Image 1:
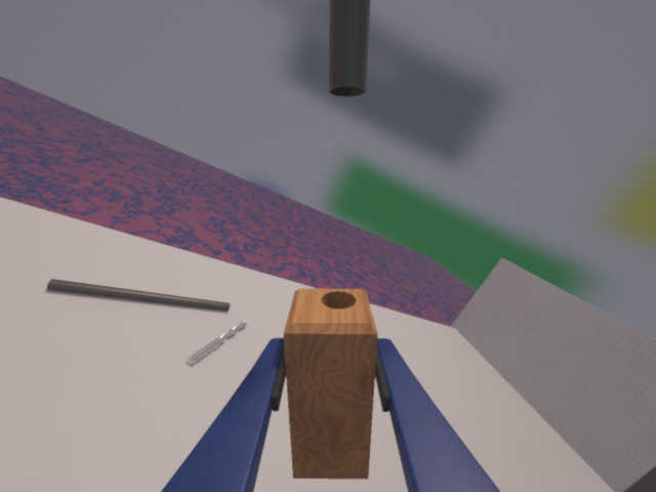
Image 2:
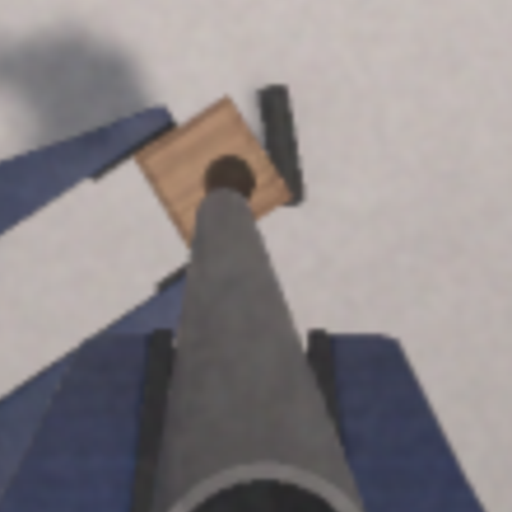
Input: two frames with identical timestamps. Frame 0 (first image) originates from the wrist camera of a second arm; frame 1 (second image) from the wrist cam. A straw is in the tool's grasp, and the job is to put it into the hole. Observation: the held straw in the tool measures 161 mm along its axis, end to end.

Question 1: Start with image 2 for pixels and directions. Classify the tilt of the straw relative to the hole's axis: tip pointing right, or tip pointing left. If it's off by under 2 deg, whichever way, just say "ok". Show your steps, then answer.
Tip at (224, 218)
50 mm back along its center line: (227, 254)
If it were straight, that would be at (218, 254)
The difference has a component of 9.1 px right
At about 7.38 px/mm, that's 9.1 / 7.38 = 1.2 mm
Its back end leans asin(1.2 / 50) = 1° that way, so its tip points left
Answer: ok

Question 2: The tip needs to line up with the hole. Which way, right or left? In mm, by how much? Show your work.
Tip at (224, 218), hole at (228, 182)
Gap along the axis ≈ 65.2 mm
Pushed straight in, it lands at (228, 192)
Its miss has a component of 0.6 px left
Scale that way ≈ 4.29 px/mm
Offset = 0.6 / 4.29 = 0.1 mm
Answer: 0.1 mm right
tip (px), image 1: (347, 91)
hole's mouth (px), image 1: (338, 299)
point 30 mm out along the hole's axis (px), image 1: (339, 216)
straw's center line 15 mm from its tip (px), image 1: (349, 26)
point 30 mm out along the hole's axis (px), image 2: (227, 191)
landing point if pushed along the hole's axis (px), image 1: (343, 301)

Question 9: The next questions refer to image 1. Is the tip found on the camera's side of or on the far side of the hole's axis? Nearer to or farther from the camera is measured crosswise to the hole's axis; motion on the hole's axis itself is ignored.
camera's side

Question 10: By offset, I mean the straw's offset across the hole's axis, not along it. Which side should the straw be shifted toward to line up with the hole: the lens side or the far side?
the far side
